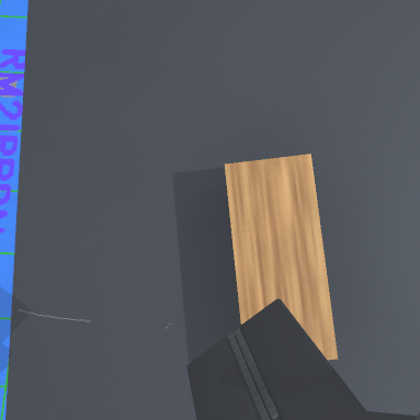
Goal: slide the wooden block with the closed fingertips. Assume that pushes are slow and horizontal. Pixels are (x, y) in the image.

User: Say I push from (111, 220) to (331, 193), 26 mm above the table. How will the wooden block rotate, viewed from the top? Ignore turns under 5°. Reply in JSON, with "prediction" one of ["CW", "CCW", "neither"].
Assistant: {"prediction": "CW"}
